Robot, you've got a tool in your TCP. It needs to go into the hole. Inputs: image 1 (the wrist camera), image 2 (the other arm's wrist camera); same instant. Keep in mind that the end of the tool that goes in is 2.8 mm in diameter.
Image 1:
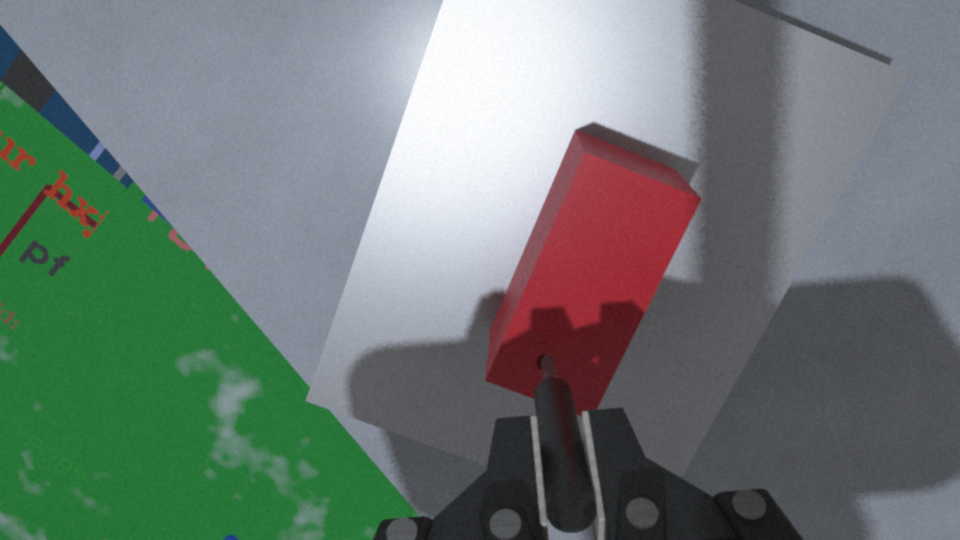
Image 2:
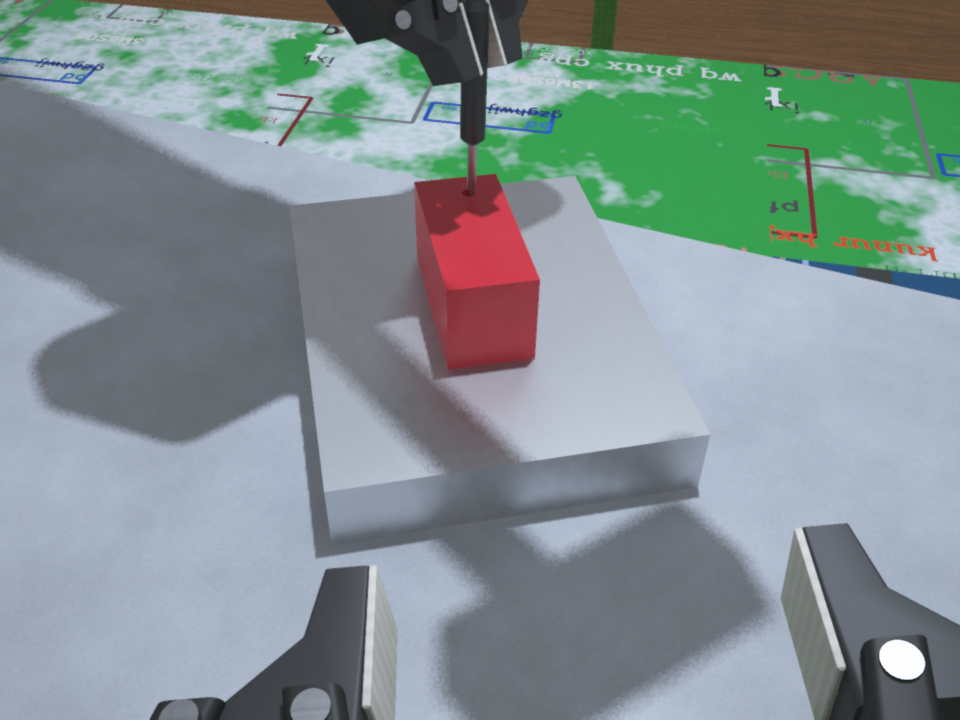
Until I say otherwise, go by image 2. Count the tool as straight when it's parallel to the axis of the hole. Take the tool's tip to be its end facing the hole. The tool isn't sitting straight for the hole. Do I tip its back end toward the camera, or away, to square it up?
Away
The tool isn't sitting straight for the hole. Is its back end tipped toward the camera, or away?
Toward
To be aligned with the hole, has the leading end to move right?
No
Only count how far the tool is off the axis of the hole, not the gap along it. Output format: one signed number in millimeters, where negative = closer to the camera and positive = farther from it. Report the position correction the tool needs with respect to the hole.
1.9
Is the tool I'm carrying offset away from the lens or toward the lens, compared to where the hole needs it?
It's offset toward the lens.
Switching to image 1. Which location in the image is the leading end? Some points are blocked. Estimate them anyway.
(546, 354)
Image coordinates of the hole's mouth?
(545, 362)
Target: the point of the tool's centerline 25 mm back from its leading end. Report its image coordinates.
(554, 402)
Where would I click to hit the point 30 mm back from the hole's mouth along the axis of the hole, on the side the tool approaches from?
(549, 432)
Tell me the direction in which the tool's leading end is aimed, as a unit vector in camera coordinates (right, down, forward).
[0.02, -0.26, 0.96]
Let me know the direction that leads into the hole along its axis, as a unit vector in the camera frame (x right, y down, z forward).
[0.05, -0.33, 0.94]
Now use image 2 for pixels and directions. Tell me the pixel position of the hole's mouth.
(468, 192)
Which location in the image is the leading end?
(471, 195)
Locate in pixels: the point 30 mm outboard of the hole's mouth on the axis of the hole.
(468, 105)
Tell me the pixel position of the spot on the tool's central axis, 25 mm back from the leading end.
(472, 126)
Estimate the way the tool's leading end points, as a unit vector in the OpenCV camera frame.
[-0.02, 0.69, 0.72]
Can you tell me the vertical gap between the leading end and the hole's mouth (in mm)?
0.2
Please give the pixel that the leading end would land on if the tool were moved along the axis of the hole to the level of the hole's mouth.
(471, 196)
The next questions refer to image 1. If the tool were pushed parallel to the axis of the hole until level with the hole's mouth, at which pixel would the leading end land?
(546, 354)
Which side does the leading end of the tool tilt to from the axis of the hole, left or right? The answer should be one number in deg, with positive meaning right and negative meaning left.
-2
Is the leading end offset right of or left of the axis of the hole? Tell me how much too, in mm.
0.4 mm right
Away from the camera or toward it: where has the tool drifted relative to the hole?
Toward it
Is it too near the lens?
Yes
